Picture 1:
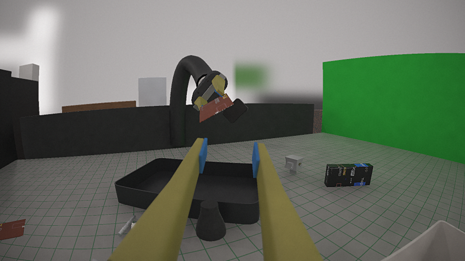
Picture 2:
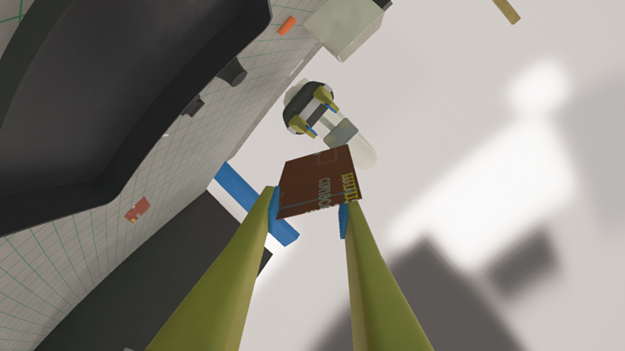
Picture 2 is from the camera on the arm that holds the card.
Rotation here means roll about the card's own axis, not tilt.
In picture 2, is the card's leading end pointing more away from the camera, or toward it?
Away
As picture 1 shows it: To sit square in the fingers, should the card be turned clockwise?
No
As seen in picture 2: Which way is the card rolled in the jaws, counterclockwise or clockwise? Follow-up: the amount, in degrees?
Counterclockwise, 22°
